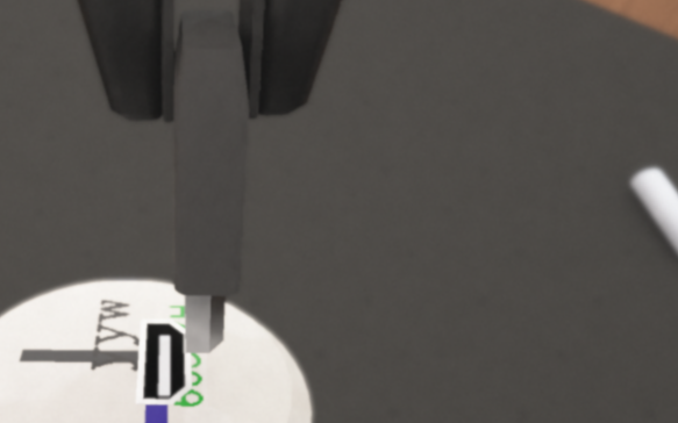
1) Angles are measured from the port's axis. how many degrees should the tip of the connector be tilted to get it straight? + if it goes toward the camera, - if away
+4°

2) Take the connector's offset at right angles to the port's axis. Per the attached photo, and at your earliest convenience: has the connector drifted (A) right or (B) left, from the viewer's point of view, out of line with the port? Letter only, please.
A

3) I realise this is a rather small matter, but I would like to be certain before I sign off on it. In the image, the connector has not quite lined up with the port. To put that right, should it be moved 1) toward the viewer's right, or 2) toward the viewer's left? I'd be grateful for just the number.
2
